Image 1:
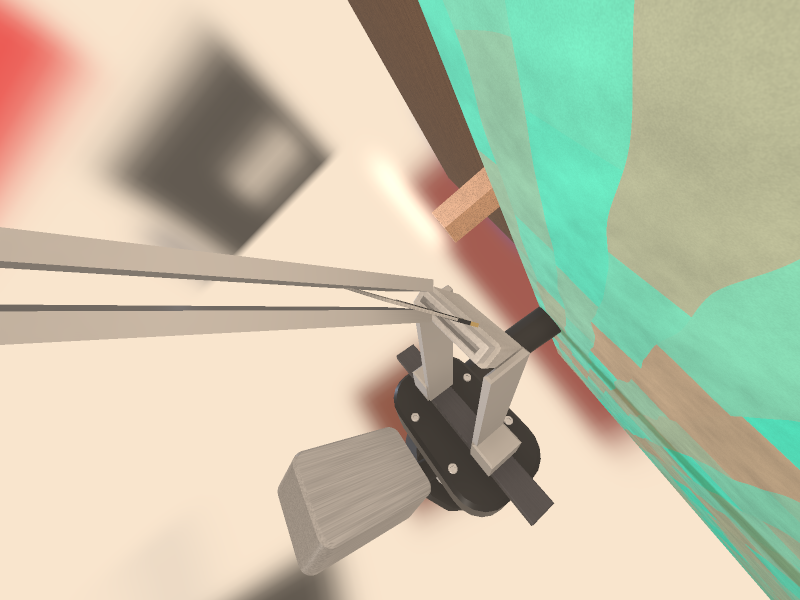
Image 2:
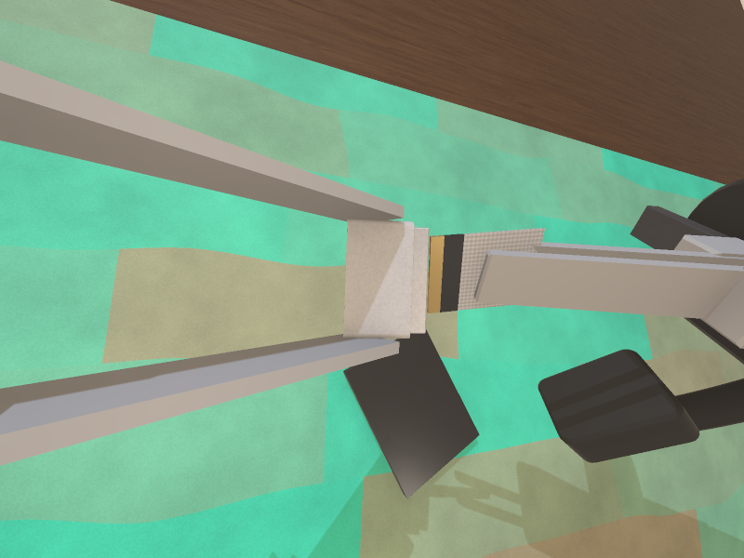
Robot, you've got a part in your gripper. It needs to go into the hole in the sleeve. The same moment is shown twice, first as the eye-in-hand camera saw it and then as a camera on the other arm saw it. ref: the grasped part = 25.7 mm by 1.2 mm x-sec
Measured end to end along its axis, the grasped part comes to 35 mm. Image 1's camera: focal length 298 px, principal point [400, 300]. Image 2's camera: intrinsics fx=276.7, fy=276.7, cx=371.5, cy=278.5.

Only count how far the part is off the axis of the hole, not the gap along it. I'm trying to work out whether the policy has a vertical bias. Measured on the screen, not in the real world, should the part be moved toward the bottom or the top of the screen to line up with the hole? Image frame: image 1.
Bottom

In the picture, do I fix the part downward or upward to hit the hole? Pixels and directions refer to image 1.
Fix it downward in the picture.

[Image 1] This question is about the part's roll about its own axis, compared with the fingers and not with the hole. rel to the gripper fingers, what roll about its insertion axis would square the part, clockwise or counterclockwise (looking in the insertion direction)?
counterclockwise

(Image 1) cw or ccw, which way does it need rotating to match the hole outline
cw

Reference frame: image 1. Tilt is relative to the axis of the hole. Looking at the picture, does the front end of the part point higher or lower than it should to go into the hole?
lower

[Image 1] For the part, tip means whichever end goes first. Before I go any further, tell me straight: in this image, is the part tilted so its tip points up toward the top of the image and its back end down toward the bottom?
No

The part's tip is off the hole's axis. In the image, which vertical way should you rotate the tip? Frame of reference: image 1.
Up

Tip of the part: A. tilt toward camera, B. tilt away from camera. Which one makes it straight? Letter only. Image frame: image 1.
B

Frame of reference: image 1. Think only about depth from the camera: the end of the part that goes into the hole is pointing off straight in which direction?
Toward the camera
